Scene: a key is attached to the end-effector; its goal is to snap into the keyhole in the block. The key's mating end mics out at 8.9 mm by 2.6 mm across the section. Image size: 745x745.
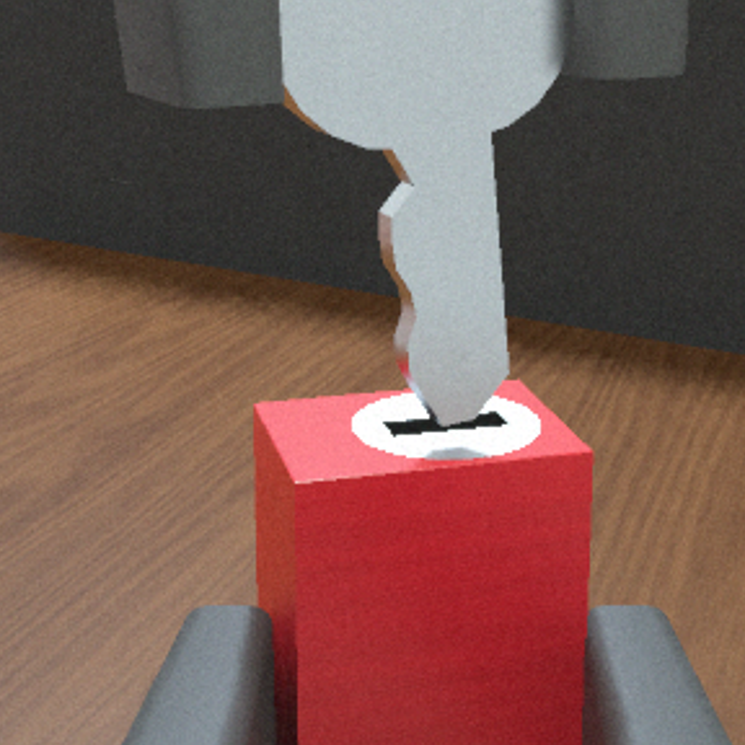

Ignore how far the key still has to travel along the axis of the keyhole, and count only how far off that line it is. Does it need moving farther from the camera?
Yes.
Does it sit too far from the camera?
No.
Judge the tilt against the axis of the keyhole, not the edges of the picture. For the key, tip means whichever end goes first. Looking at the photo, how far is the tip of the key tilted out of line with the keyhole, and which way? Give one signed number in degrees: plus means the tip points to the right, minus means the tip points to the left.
5°
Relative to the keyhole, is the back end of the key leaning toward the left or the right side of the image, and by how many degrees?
Toward the left side, 5 degrees
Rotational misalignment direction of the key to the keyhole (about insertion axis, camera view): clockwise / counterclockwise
counterclockwise
